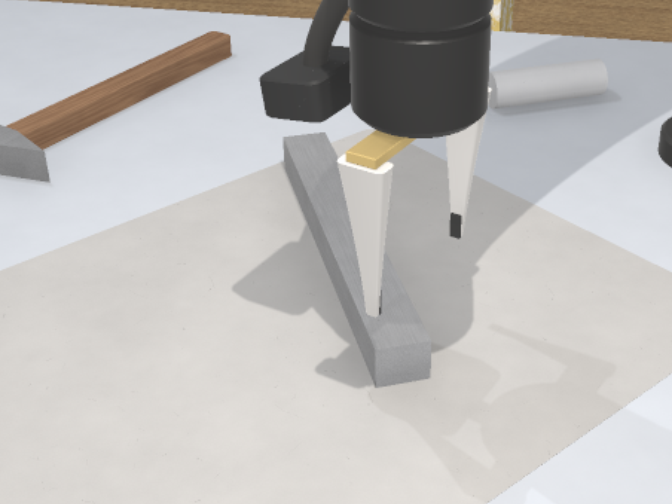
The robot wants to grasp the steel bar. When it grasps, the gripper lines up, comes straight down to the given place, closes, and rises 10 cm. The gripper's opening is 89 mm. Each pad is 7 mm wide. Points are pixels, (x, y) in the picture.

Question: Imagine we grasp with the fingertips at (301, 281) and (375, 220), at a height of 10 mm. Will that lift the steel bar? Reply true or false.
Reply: false
